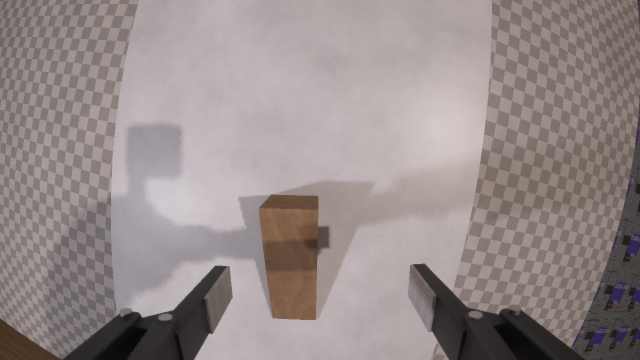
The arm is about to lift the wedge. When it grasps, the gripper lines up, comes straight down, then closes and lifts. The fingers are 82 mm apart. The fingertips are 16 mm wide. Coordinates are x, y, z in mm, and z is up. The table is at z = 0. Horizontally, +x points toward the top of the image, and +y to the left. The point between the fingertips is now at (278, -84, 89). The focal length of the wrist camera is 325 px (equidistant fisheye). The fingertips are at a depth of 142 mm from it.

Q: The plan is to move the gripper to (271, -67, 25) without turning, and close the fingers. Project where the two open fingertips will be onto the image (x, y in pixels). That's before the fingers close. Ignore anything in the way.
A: (232, 251) and (357, 252)

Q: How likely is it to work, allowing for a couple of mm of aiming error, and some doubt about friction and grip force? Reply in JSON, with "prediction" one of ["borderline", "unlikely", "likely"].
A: {"prediction": "likely"}

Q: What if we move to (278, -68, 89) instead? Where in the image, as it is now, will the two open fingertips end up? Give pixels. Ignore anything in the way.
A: (200, 280) and (376, 282)

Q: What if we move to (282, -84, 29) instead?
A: (254, 238) and (384, 237)

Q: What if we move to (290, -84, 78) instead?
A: (235, 251) and (404, 249)

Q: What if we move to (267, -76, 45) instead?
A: (239, 269) and (376, 269)
